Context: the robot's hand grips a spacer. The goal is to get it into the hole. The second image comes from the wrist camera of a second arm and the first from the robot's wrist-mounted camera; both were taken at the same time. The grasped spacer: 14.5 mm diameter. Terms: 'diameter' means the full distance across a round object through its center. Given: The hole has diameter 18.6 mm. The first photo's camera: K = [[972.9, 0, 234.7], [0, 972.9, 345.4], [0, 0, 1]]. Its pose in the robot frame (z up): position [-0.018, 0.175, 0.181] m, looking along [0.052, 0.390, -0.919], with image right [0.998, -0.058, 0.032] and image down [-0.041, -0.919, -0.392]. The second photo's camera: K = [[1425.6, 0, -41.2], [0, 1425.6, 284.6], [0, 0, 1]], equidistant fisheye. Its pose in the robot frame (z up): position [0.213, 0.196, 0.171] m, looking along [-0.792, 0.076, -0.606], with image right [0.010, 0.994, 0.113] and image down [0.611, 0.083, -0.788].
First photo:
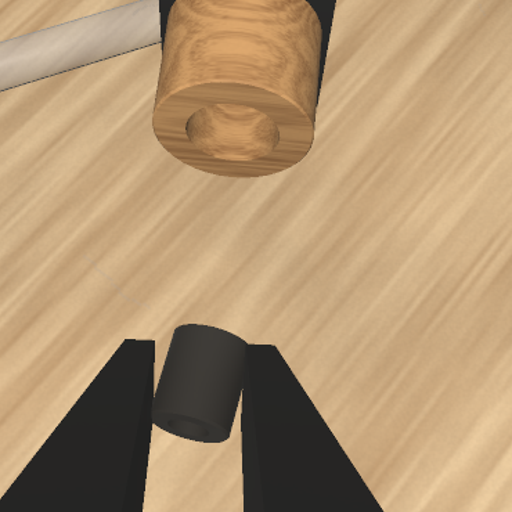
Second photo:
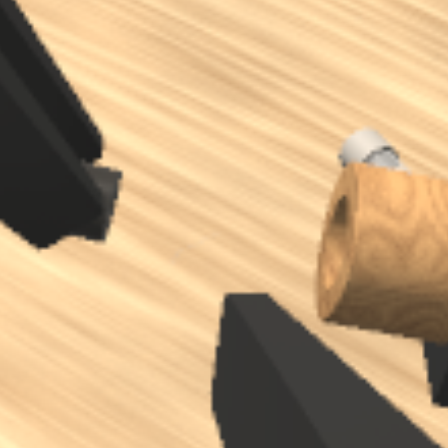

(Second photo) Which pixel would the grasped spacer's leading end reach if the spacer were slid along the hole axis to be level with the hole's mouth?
(335, 248)

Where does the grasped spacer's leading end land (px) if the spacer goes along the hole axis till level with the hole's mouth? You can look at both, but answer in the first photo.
(236, 136)

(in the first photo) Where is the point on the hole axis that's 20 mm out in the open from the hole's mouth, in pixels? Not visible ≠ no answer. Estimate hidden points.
(222, 221)

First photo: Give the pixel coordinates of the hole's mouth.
(232, 133)

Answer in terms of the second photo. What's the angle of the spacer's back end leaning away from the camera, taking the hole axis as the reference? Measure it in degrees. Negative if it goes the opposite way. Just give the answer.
8

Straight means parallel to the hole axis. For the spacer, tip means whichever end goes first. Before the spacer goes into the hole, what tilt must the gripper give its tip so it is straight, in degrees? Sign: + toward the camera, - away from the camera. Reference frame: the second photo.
-8°

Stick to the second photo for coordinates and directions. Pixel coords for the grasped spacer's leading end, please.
(112, 207)

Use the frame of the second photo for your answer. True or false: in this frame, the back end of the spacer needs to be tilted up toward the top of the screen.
False

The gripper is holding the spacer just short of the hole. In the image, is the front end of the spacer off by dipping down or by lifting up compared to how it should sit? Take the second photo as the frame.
down

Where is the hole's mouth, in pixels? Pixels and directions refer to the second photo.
(336, 241)

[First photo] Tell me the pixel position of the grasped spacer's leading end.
(212, 342)

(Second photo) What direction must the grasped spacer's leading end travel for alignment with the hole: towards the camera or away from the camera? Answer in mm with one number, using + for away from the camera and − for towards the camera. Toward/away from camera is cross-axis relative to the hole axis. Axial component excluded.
0.1

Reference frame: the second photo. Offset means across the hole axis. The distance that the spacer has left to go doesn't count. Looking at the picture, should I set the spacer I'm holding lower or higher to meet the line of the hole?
higher

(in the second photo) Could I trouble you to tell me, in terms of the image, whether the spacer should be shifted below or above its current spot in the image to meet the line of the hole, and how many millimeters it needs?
Above, 1.3 mm

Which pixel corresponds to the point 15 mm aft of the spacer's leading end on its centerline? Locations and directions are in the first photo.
(190, 419)

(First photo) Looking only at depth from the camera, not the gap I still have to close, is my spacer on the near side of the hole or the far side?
It's on the far side.

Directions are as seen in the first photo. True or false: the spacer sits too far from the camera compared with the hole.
True
